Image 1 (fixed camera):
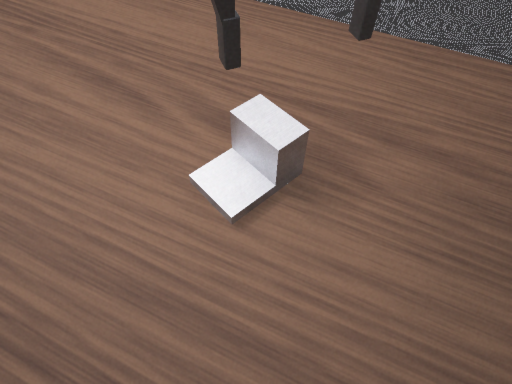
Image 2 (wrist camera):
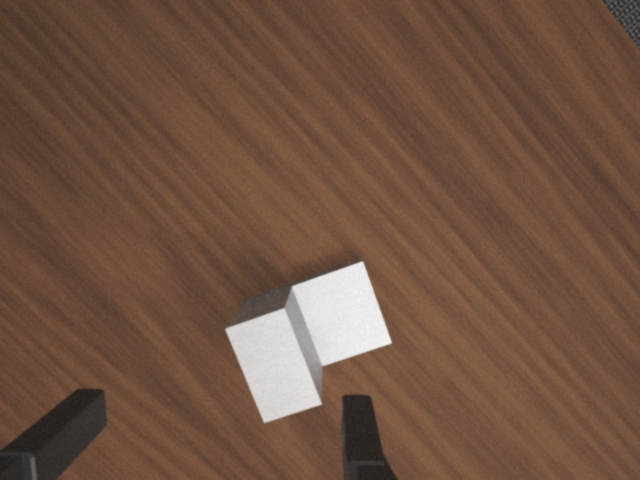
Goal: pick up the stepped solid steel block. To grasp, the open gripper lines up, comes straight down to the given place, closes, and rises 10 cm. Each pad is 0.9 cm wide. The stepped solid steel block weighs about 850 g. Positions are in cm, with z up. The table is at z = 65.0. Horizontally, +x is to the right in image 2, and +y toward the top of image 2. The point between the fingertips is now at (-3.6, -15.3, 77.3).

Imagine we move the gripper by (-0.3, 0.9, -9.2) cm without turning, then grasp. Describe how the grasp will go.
It slips out as the fingers close.

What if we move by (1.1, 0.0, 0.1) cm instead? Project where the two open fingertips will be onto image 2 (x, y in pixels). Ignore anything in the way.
(139, 410) and (377, 416)

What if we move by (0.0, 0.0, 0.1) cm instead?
(105, 409) and (341, 414)

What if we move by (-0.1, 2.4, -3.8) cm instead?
(157, 294) and (336, 297)

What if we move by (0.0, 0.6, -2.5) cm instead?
(146, 351) and (338, 355)
